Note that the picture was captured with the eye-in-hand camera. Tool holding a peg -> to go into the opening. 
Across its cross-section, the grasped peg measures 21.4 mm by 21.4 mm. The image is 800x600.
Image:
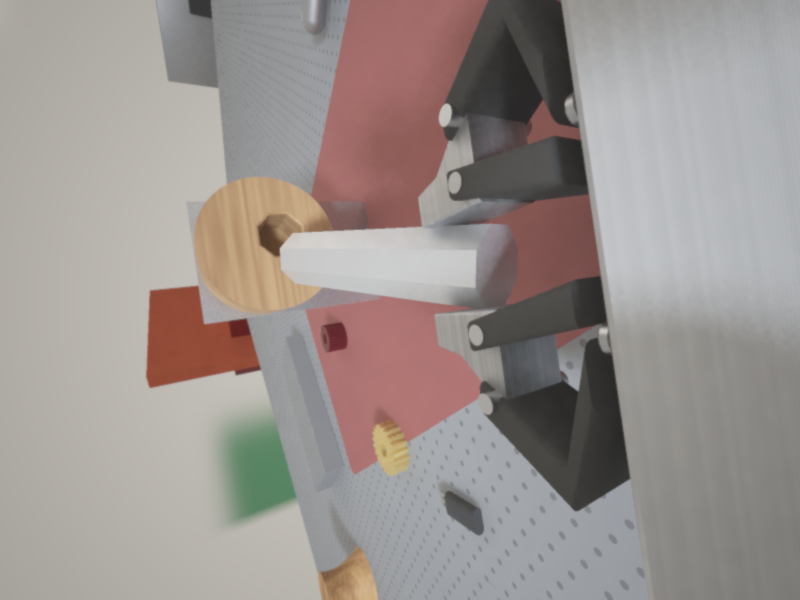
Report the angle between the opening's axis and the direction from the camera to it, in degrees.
17
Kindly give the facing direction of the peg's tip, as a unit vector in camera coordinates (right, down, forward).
[-0.72, -0.10, 0.69]
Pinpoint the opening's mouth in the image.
[281, 234]
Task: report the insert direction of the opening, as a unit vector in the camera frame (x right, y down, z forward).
[-0.47, 0.08, 0.88]
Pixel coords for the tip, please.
[303, 258]
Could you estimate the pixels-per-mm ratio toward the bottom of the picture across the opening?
1.9
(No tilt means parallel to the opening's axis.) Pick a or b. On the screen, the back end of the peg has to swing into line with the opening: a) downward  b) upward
b
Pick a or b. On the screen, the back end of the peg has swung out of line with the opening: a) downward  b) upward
a
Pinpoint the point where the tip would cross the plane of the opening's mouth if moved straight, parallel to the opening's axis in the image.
[288, 269]
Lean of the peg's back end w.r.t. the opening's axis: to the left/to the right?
Right
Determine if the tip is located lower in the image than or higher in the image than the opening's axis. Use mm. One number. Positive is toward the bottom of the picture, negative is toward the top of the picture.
18.1
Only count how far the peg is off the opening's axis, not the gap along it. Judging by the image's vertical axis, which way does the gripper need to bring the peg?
Up
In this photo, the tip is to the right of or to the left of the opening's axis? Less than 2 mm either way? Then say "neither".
Right
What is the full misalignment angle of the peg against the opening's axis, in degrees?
21
